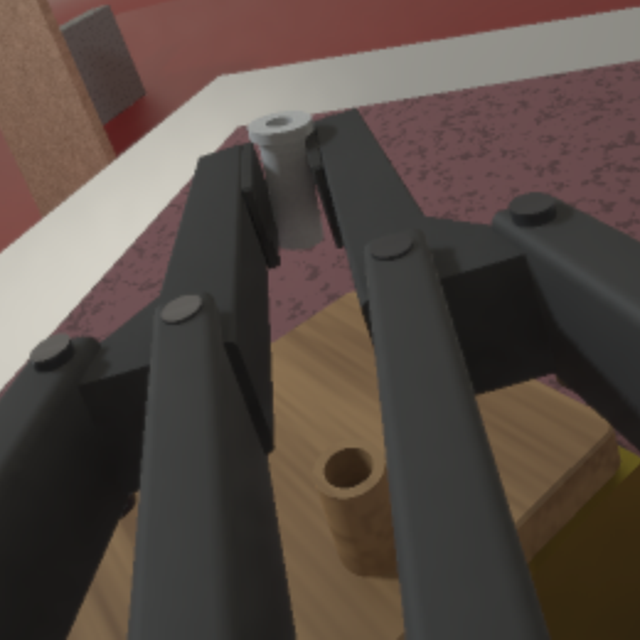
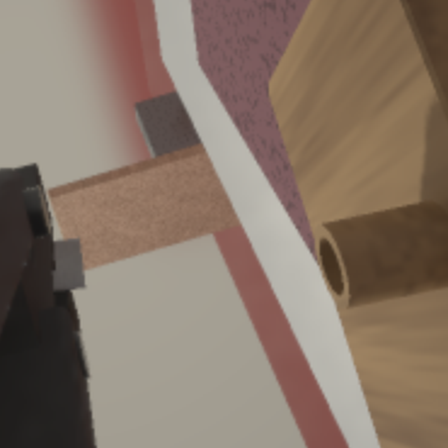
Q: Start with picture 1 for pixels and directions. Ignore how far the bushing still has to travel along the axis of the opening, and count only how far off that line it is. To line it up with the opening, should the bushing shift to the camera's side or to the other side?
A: the camera's side

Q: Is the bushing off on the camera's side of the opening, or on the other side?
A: the other side

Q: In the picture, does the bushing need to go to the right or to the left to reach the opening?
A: It needs to go to the left.

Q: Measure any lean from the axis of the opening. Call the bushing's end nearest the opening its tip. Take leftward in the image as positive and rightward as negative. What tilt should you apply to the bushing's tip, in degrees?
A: -6.2°

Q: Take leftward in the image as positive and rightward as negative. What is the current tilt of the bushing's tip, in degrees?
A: 6.2°
